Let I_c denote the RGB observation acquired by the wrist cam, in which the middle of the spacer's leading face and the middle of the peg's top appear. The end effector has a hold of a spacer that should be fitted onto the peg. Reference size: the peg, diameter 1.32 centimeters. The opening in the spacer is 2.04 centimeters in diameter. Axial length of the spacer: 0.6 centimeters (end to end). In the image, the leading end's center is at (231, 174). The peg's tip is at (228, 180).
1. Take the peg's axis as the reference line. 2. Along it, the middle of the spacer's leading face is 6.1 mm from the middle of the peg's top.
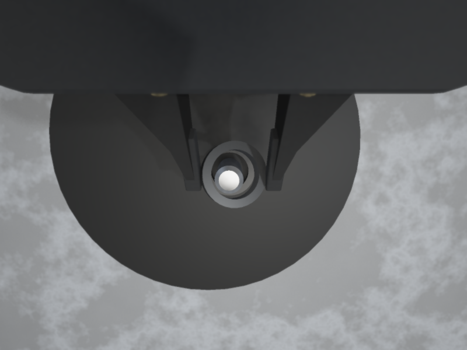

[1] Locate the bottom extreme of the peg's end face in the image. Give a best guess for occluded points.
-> (229, 190)
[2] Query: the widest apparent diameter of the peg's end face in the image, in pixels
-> 20 px
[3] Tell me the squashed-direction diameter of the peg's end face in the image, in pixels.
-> 20 px
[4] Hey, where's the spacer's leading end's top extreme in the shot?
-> (230, 142)
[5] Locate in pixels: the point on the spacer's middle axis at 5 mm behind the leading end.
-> (235, 174)
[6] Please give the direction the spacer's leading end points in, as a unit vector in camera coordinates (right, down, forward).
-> [-0.28, -0.02, 0.96]
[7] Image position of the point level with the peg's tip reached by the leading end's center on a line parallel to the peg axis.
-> (231, 171)
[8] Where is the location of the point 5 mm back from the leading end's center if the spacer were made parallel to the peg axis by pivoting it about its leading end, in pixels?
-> (231, 176)
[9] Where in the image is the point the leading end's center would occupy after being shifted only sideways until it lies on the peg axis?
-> (228, 183)
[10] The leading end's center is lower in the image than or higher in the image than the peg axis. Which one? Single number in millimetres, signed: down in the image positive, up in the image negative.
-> -4.2
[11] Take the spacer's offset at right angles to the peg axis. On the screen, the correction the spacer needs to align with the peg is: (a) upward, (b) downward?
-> (b) downward
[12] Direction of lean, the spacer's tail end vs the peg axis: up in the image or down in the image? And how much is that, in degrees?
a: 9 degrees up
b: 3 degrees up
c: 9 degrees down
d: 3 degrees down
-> a
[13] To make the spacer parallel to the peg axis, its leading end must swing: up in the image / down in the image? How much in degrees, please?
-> Up, 9 degrees
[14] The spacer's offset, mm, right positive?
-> 1.3 mm
